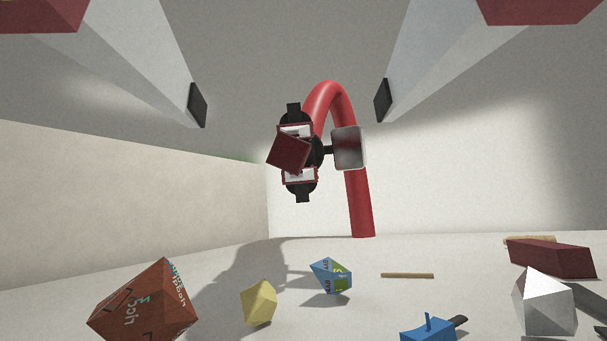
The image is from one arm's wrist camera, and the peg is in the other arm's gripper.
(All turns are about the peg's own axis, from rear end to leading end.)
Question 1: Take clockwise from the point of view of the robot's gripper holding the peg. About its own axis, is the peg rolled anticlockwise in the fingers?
yes

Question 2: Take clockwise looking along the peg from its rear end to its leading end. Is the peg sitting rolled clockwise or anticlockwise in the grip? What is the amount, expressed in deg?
anticlockwise, 28.3°

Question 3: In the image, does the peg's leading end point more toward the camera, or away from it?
toward

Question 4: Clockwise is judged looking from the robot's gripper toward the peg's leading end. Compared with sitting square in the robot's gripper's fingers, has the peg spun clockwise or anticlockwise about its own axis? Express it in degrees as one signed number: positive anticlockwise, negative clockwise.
+28.3
